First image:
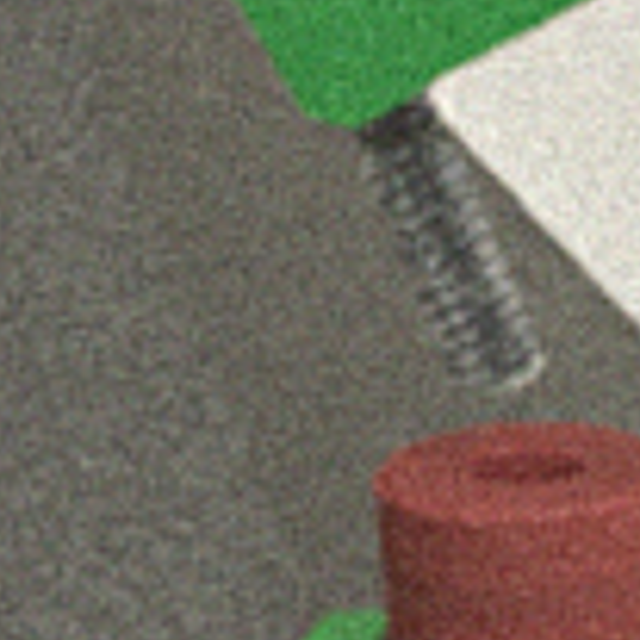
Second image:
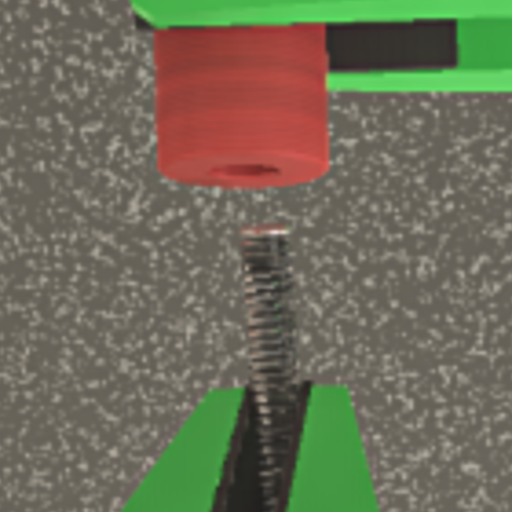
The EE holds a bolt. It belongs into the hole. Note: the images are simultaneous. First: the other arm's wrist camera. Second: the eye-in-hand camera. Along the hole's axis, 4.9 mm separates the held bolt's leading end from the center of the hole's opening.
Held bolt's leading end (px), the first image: (500, 382)
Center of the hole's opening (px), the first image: (523, 464)
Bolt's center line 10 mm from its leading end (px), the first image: (424, 193)
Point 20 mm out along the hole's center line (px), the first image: (498, 65)
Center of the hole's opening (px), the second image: (243, 172)
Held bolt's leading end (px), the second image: (264, 227)
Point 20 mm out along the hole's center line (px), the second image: (249, 393)
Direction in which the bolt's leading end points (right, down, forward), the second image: [-0.04, -0.94, -0.34]
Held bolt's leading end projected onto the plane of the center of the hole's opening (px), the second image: (263, 173)
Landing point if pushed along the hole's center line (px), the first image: (506, 475)

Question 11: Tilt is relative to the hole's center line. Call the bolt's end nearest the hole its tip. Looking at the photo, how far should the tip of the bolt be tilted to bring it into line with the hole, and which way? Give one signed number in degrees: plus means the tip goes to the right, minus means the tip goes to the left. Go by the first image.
-18°

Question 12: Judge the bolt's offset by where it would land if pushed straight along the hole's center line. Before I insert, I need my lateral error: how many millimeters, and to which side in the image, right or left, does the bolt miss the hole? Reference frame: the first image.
0.9 mm, left

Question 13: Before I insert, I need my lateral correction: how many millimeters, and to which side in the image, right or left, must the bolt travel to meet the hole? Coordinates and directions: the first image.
0.9 mm, right

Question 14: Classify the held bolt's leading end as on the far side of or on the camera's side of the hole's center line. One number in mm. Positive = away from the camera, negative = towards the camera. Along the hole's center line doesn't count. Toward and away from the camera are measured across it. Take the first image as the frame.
-1.7

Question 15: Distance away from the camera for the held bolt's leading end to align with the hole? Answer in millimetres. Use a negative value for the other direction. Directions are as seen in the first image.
1.7
